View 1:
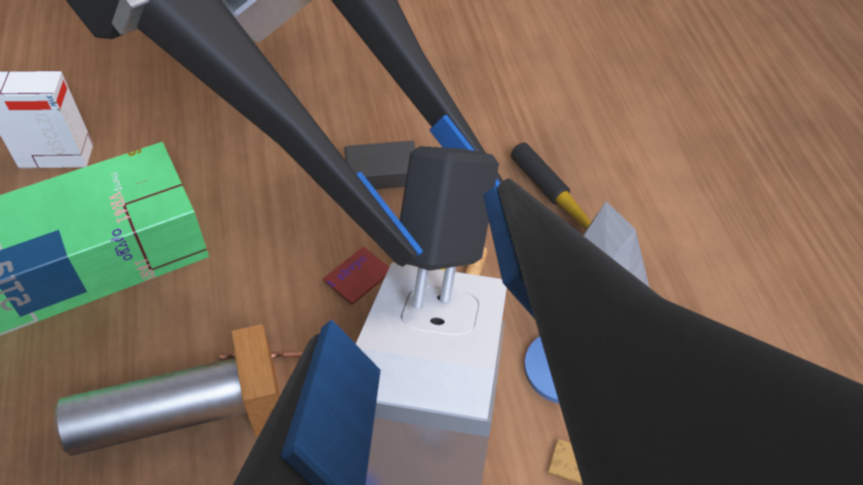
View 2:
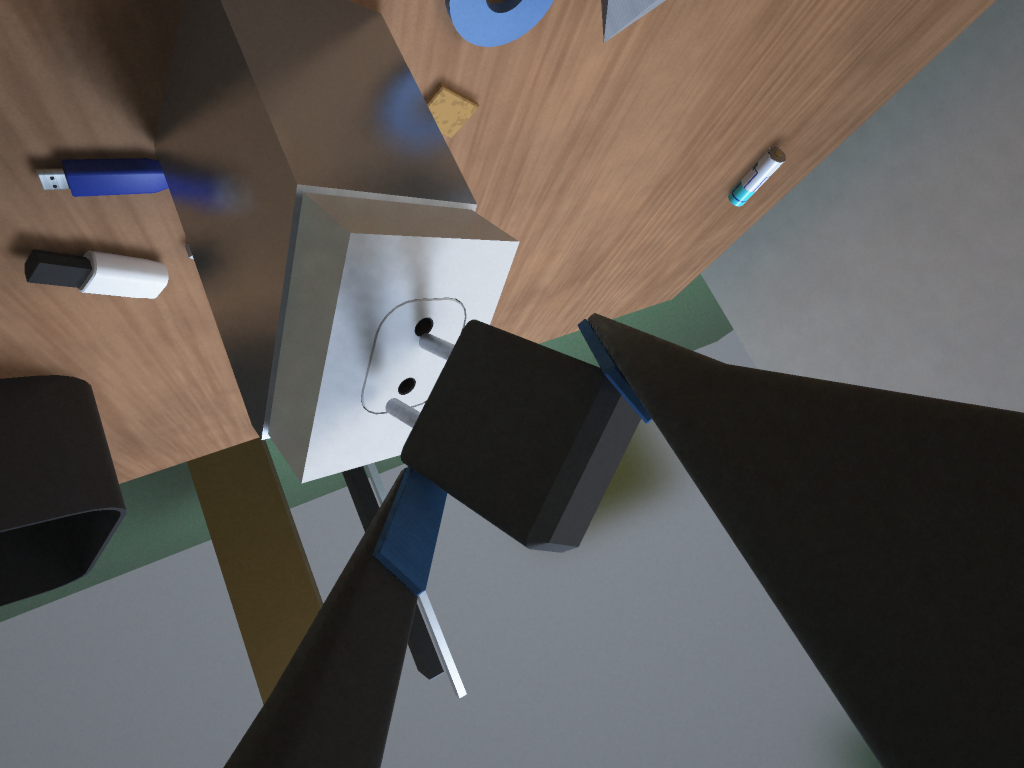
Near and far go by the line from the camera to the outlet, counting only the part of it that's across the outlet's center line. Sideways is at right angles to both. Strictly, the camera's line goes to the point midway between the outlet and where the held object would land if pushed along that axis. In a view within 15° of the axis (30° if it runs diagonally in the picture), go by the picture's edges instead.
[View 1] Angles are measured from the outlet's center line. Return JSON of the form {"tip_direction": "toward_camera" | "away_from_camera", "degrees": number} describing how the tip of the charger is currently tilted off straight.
{"tip_direction": "toward_camera", "degrees": 15}
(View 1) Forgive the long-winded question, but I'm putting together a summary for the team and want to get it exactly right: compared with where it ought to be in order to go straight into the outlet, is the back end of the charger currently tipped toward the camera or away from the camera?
Away
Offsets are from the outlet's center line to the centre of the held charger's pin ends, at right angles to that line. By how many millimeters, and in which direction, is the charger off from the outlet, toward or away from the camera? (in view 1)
2 mm toward the camera
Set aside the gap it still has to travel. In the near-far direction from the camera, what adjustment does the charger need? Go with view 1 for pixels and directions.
Move it farther from the camera.
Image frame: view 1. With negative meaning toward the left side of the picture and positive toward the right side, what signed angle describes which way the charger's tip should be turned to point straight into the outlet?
+3°
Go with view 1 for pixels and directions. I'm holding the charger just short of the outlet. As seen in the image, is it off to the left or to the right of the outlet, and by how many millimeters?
To the left, 4 mm
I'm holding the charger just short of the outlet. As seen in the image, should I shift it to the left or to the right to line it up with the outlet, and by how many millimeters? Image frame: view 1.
To the right, 4 mm
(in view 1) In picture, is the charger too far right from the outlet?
No
